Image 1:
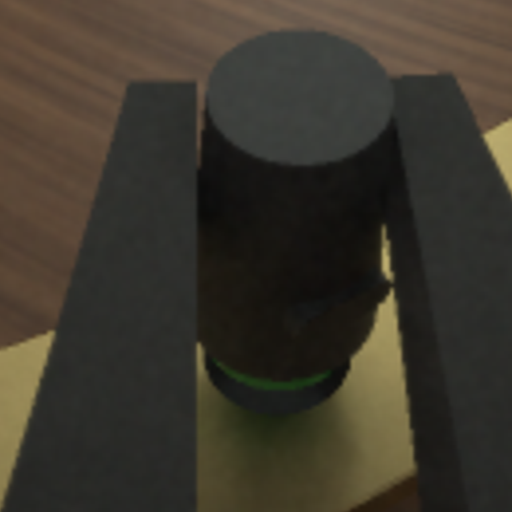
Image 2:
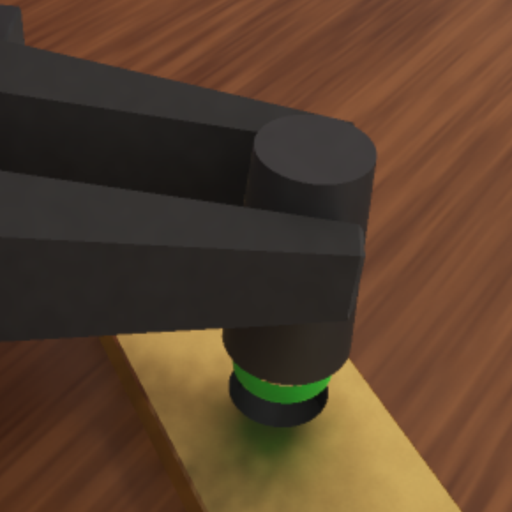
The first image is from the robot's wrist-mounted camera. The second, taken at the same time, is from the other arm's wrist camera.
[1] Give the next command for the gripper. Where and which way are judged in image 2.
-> It's lined up and straight, so slide it straight in.
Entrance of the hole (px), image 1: x=277, y=353
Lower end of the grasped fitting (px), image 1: x=278, y=331
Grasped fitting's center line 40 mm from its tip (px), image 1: x=298, y=116
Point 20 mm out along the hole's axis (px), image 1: x=286, y=265
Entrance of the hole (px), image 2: x=278, y=388
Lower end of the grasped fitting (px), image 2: x=282, y=367
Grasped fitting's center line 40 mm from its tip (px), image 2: x=312, y=167
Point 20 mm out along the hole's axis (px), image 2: x=291, y=303
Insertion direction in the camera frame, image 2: [-0.07, 0.69, 0.72]
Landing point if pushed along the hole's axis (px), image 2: x=278, y=387
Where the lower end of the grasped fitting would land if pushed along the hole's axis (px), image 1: x=275, y=352
